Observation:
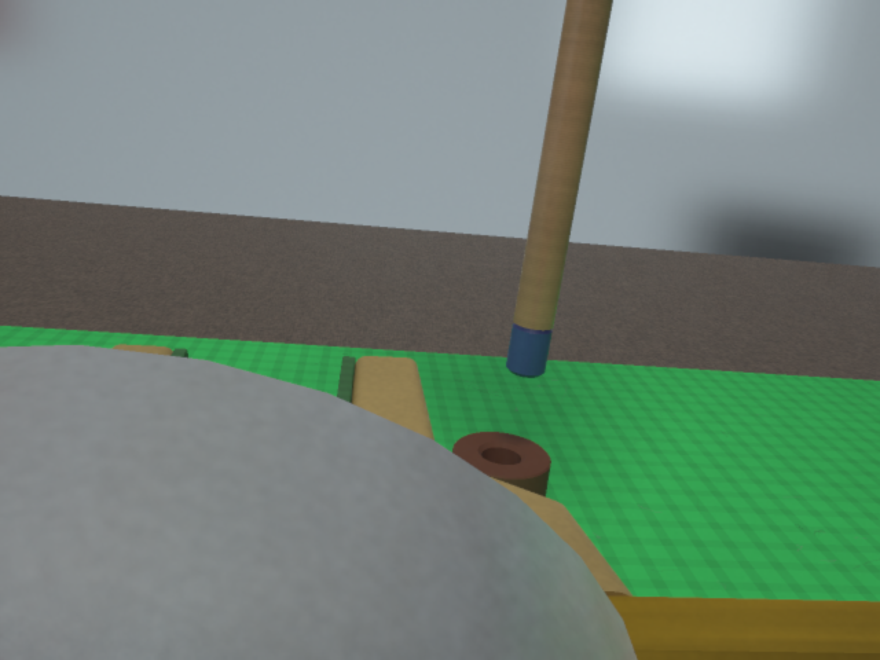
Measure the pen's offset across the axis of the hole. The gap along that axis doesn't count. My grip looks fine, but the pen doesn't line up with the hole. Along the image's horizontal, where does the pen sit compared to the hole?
To the right of it.

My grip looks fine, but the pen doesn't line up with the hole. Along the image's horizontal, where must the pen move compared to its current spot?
To the left of it.

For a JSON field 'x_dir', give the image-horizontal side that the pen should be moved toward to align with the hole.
left

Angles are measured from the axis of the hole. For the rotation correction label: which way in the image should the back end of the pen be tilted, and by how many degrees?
Left, 2°

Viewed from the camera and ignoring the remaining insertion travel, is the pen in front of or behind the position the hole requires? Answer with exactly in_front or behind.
in_front

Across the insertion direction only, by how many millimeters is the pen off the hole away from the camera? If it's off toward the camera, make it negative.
-2.6 mm

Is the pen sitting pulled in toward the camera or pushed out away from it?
Pulled in toward the camera, 2.6 mm.
